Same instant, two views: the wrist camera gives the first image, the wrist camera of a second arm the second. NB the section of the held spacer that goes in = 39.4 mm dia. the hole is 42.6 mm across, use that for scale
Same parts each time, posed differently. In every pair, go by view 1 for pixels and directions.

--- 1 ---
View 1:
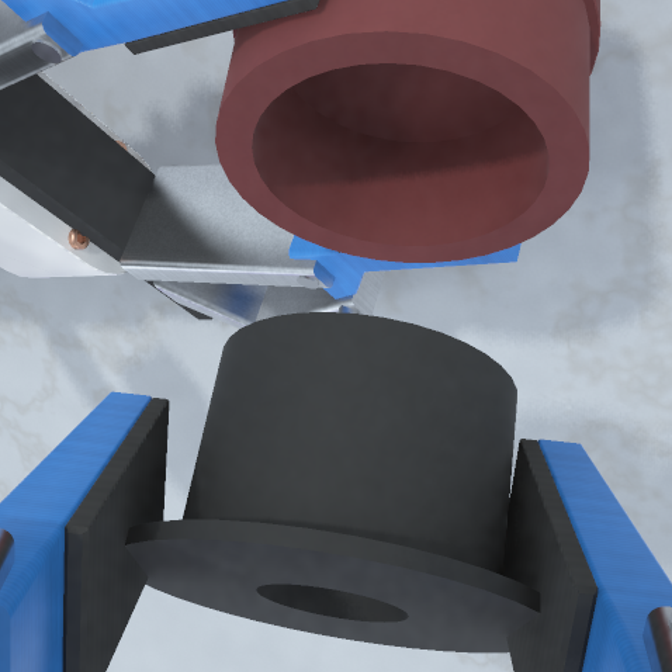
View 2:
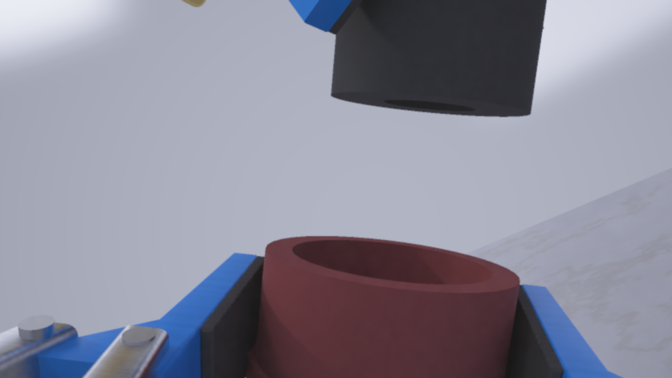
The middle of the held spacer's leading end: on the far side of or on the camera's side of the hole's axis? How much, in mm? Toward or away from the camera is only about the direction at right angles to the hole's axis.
4.5 mm to the far side
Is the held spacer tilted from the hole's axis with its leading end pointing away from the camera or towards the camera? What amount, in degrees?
0°
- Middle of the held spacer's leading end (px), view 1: (367, 383)
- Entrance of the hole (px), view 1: (397, 167)
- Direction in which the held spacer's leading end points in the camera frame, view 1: [0.17, -0.88, 0.44]
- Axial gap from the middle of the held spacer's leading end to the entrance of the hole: 32.2 mm

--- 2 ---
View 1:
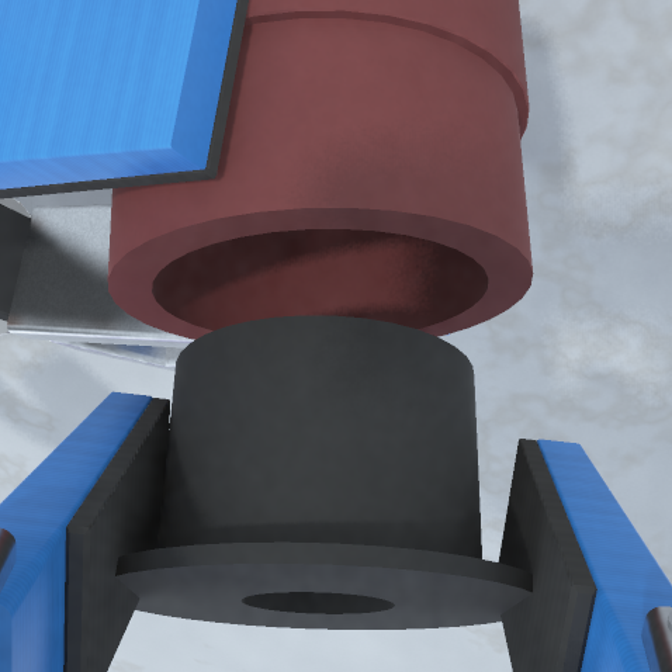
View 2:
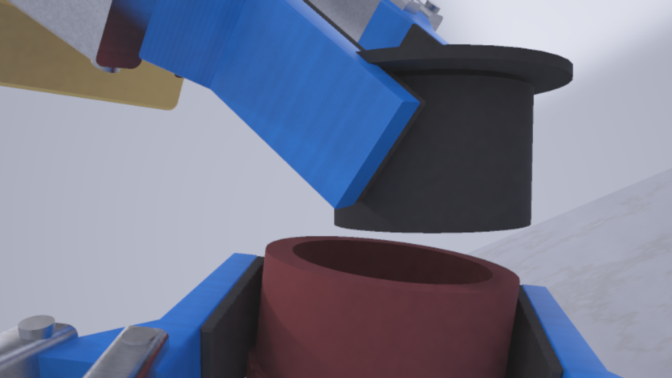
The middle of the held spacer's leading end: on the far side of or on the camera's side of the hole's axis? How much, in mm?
7.6 mm to the far side
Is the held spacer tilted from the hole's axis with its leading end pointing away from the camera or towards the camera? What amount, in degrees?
7° away
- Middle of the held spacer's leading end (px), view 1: (324, 378)
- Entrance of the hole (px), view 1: (320, 295)
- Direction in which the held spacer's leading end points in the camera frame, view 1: [0.03, -0.91, 0.42]
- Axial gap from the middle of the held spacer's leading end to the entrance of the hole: 9.1 mm

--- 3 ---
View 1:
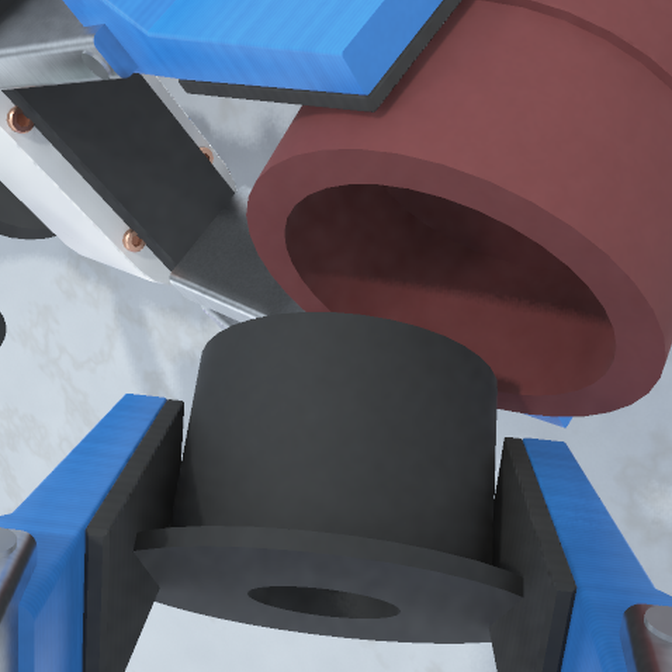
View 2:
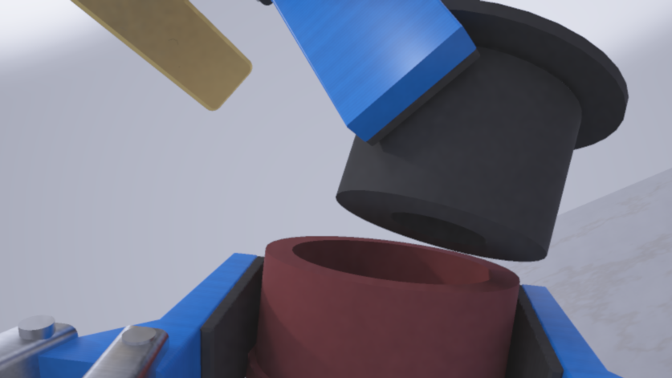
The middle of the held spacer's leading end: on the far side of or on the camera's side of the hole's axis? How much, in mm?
14.8 mm to the far side
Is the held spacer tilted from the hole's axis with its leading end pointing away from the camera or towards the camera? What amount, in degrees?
3° away
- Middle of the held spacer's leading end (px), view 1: (347, 380)
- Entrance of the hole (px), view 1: (440, 301)
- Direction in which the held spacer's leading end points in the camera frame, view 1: [0.11, -0.89, 0.44]
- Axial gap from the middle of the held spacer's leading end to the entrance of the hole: 9.1 mm

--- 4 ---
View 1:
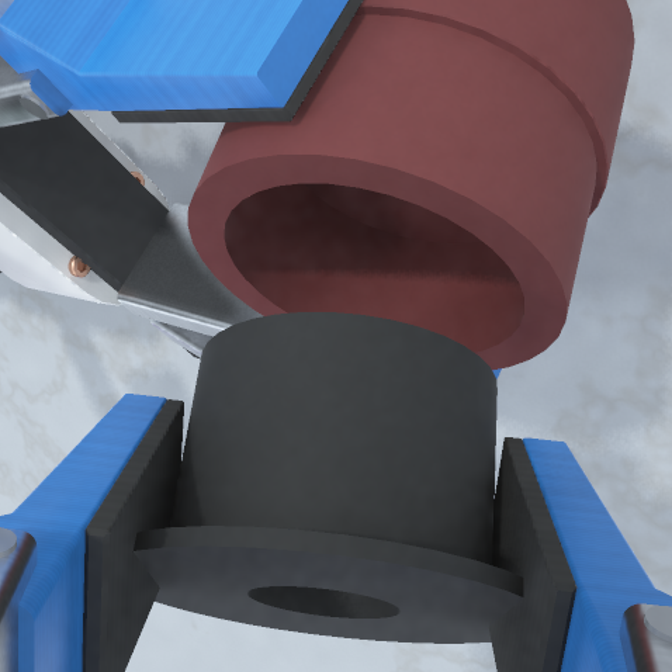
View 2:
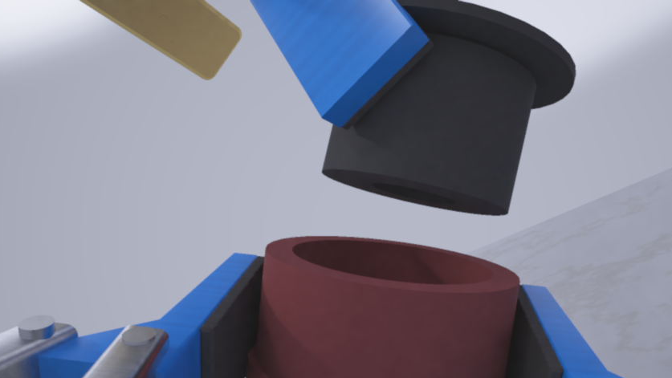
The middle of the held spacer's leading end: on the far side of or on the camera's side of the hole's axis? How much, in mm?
2.4 mm to the far side
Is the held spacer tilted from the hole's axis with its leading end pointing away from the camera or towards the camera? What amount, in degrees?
1° away
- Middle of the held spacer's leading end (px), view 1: (347, 380)
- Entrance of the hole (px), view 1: (369, 280)
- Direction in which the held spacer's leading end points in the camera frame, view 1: [0.11, -0.89, 0.44]
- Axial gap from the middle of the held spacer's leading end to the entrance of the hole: 14.3 mm

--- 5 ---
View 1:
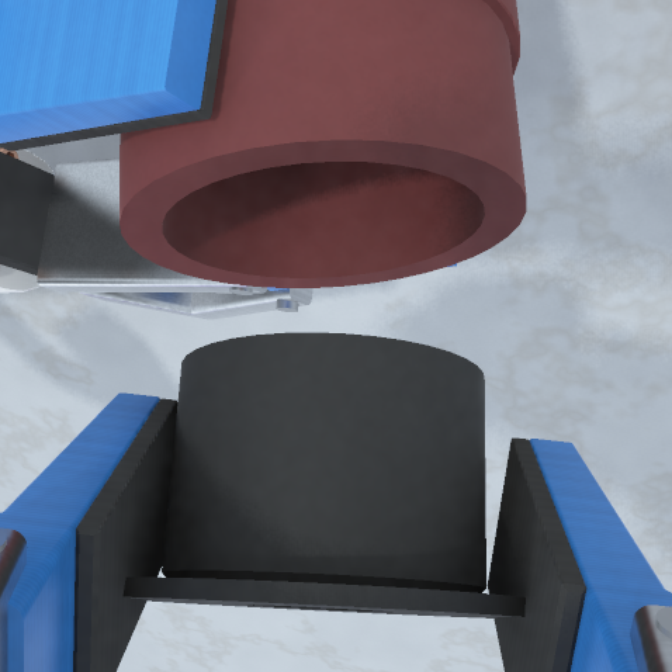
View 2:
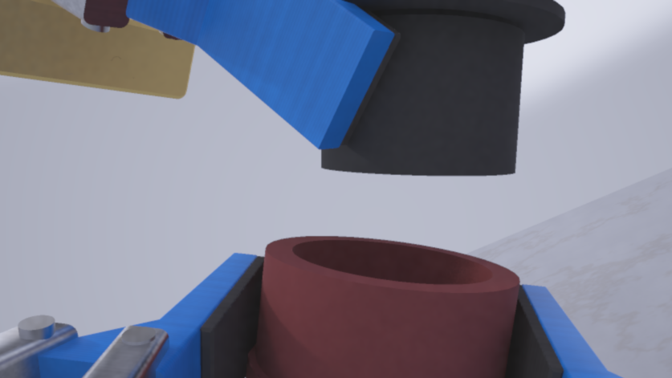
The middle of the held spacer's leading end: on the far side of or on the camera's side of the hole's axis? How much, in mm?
3.0 mm to the far side
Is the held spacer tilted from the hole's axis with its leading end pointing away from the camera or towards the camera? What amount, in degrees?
3° away
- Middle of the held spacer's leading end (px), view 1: (332, 377)
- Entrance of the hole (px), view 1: (323, 229)
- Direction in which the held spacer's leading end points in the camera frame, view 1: [0.05, -0.95, 0.31]
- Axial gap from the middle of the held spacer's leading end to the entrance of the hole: 19.5 mm
